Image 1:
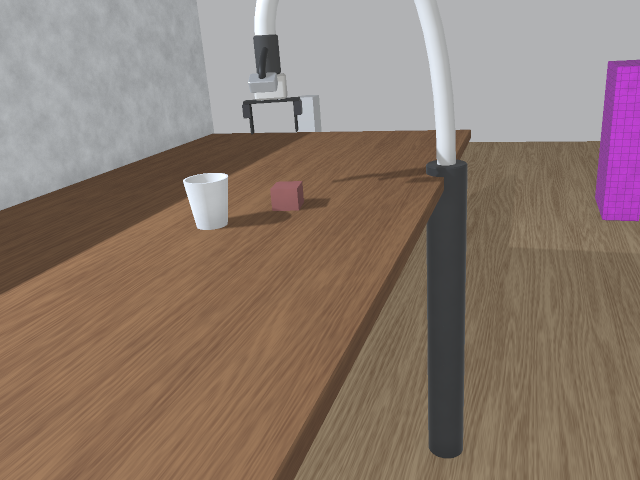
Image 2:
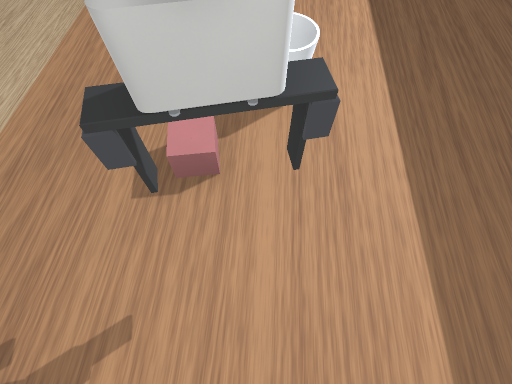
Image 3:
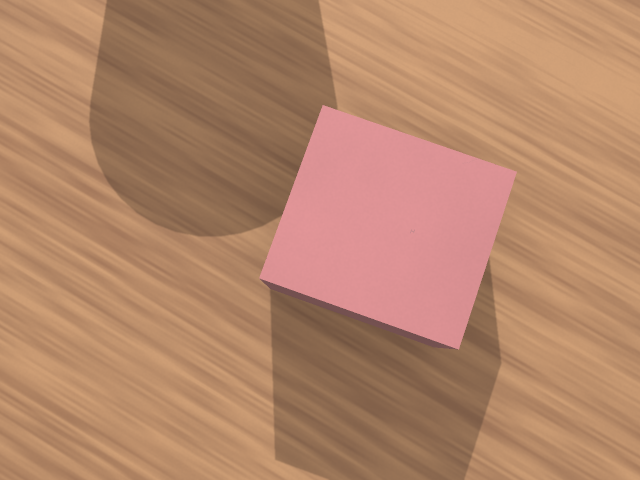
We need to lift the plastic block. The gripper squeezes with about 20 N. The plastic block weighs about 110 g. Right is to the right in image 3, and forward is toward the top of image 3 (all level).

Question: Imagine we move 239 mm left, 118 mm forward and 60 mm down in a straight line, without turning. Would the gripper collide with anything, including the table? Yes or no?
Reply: Yes
